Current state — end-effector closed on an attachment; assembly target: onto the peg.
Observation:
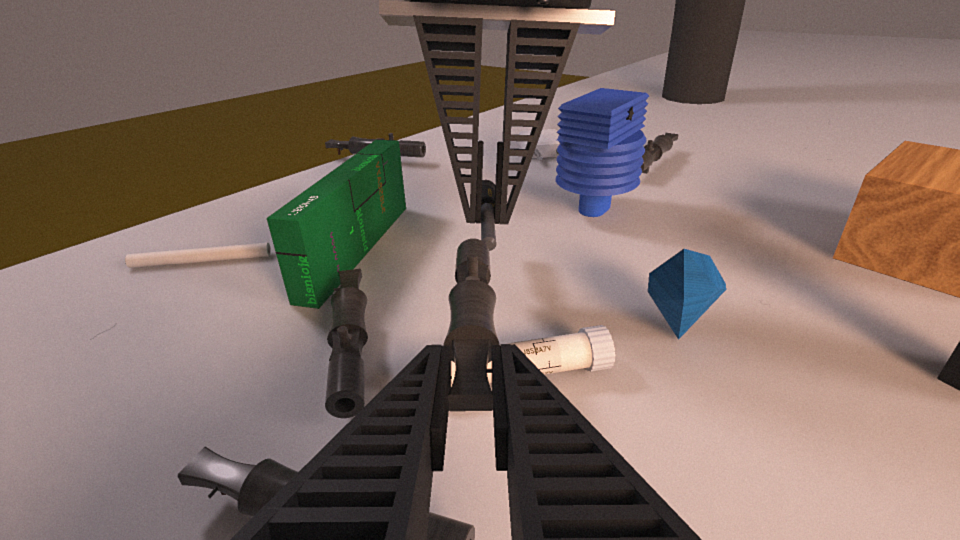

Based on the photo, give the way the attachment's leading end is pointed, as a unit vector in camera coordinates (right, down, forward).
[-0.01, -0.44, 0.90]

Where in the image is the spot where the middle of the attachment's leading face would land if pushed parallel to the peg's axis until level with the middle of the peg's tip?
[473, 247]

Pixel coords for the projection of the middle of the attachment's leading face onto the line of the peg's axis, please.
[489, 251]

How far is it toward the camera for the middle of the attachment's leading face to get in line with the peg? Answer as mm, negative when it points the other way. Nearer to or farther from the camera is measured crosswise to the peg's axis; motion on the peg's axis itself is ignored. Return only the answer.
0.8

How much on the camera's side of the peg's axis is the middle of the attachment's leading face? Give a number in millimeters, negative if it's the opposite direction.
-0.8

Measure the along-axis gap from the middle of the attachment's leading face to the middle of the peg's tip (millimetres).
6.0

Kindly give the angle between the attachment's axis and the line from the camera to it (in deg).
24

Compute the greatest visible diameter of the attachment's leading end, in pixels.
33

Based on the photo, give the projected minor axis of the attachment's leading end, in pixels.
30

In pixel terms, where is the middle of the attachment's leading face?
[473, 253]

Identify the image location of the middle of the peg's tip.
[488, 245]

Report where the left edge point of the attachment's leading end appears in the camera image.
[456, 253]

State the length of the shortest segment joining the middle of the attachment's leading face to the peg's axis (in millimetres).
6.5
